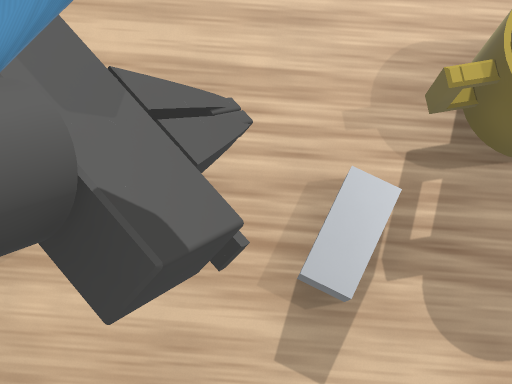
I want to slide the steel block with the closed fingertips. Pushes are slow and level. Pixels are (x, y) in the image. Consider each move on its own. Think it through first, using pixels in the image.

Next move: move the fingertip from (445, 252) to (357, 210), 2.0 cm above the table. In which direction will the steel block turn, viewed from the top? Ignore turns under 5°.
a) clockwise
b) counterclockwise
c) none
Center of mass: (348, 235)
Looking along the push, its line passes 1.4 cm right of the center of mass.
Pushing on the right turns it counterclockwise.
Answer: b

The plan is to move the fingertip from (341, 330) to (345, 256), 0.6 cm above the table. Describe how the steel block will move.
Center of mass: (348, 235)
The line of the push goes through the center of mass.
That leaves almost no lever to turn it.
Answer: It slides along with almost no turn.

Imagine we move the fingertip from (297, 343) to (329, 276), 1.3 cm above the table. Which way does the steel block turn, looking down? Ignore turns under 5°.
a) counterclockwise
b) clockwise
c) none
Center of mass: (348, 235)
The line of the push goes through the center of mass.
That leaves almost no lever to turn it.
Answer: c
